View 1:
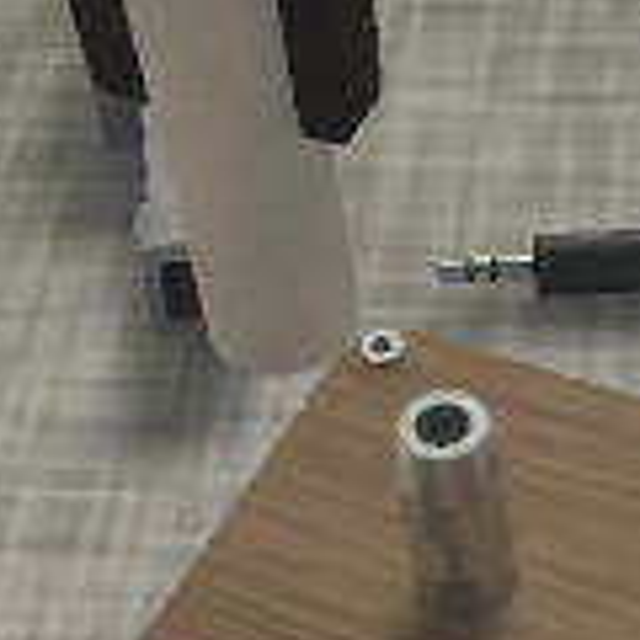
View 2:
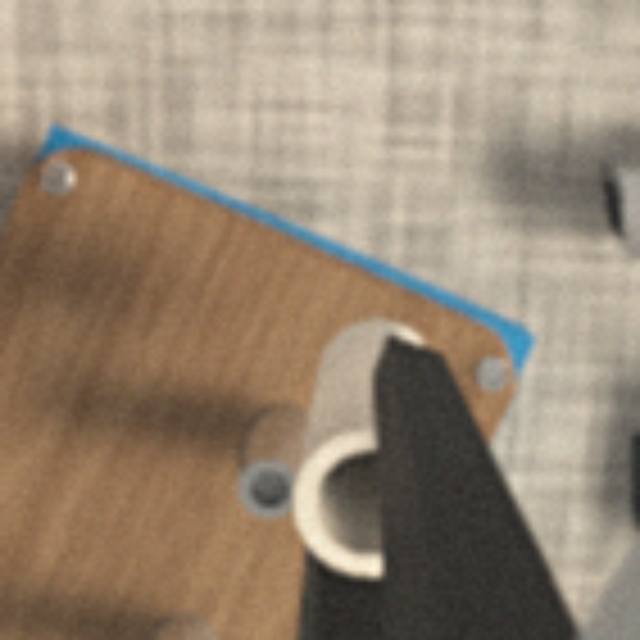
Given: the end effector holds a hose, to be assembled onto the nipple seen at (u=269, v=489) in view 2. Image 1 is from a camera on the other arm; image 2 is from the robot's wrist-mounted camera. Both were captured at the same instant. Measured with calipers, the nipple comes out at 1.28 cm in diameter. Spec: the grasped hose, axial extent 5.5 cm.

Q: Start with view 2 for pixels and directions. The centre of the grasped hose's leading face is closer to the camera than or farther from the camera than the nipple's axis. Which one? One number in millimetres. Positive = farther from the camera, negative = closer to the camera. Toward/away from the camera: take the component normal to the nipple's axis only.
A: -20.9
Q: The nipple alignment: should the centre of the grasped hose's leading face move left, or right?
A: left
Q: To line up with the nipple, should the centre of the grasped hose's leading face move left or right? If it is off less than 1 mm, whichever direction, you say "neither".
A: left
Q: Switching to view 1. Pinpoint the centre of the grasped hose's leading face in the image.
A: [286, 319]
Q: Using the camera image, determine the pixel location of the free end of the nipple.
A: [442, 424]
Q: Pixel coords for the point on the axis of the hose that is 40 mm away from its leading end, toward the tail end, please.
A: [226, 43]
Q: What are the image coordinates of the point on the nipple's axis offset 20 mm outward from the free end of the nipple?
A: [422, 296]
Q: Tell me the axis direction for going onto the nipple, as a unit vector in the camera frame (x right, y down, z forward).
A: [0.09, 0.59, 0.80]
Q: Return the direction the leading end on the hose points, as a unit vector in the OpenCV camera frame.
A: [0.09, 0.59, 0.80]
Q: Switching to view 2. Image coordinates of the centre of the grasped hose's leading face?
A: [377, 376]
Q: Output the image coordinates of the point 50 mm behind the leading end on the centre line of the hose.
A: [372, 490]
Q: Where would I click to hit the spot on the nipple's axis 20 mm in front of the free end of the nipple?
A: [257, 537]
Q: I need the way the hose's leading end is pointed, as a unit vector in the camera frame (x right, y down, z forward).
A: [0.17, -0.28, 0.94]
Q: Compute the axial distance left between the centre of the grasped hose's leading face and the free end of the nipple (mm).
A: 0.1 mm
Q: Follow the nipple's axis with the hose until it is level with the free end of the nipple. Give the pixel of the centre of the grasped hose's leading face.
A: [377, 376]
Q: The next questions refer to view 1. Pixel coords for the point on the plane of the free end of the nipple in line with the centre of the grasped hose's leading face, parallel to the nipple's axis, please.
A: [287, 320]
